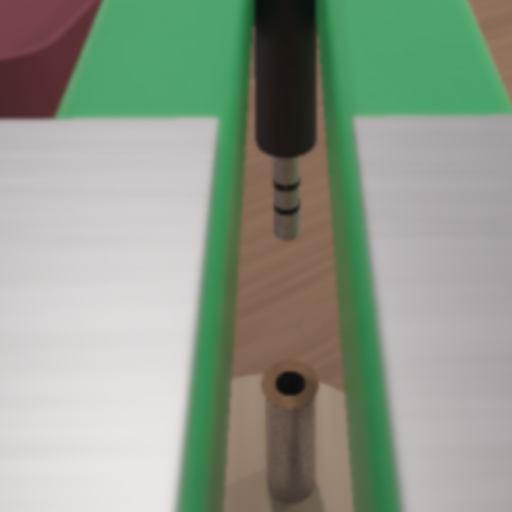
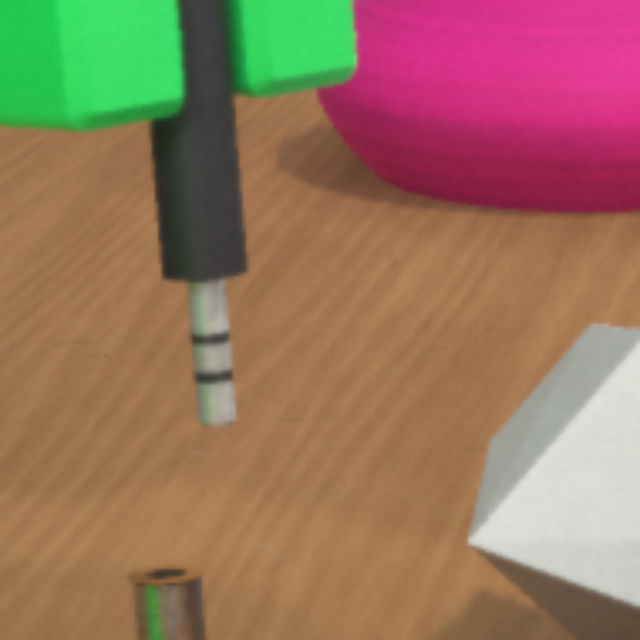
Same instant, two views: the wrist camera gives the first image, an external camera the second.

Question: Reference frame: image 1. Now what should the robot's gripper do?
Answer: Shift the gripped part 8.5 mm toward the viewer. Then push it straight in.
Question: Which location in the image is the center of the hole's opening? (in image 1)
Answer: [290, 383]
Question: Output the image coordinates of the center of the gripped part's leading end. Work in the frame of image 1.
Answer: [286, 235]
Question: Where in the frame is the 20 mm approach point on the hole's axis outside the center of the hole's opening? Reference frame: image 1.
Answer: [289, 246]
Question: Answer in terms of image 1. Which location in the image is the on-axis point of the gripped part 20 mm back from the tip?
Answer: [285, 97]
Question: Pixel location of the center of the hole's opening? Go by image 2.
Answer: [166, 574]
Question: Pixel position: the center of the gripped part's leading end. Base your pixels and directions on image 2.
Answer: [217, 425]
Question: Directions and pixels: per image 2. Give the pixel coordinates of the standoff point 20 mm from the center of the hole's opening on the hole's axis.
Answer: [148, 362]
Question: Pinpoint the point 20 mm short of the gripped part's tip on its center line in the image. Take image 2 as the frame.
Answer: [199, 208]
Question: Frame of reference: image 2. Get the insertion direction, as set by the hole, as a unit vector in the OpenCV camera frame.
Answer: [0.08, 0.99, 0.07]
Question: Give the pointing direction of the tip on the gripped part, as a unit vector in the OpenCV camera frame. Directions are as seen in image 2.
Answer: [0.08, 0.99, 0.07]
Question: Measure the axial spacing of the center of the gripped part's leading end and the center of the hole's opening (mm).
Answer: 14.9
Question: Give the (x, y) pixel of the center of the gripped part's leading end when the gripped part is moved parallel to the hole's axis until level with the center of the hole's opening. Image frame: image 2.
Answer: [230, 585]
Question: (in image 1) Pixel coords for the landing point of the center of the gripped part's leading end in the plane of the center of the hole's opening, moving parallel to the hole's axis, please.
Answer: [287, 331]
